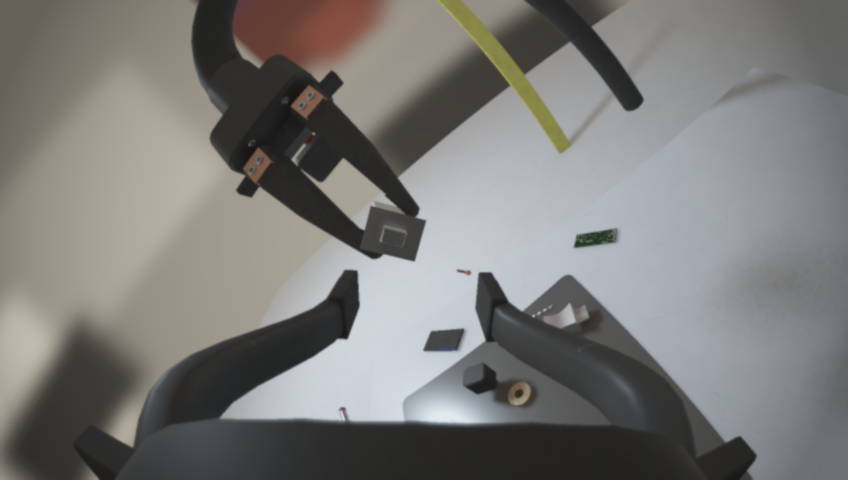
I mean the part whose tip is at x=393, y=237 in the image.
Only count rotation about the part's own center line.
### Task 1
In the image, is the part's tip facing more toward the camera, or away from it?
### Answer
toward

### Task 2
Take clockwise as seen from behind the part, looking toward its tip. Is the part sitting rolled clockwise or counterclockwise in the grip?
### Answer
clockwise

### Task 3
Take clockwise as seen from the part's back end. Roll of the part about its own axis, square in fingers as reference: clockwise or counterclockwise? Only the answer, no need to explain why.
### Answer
clockwise
